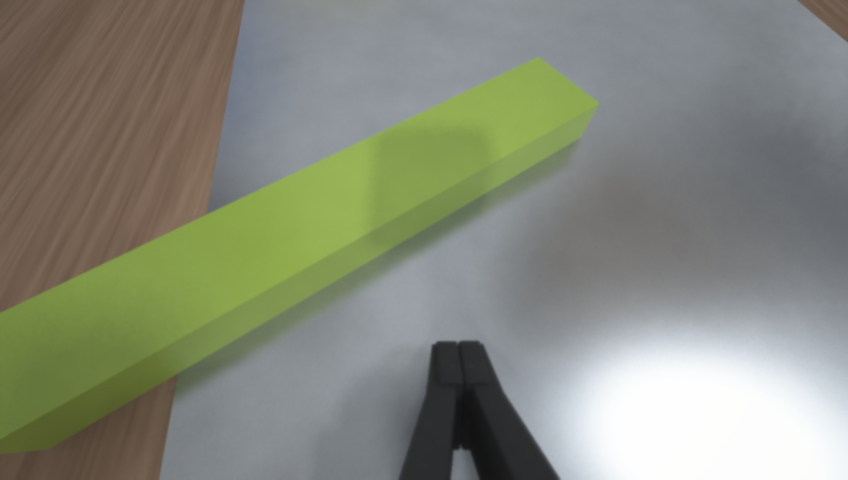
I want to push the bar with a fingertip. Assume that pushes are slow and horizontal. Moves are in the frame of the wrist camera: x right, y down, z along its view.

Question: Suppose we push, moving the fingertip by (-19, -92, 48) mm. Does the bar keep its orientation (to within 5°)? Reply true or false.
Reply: false

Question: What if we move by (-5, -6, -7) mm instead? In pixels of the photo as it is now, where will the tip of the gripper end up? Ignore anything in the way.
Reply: (442, 362)

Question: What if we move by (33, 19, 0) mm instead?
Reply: (564, 434)
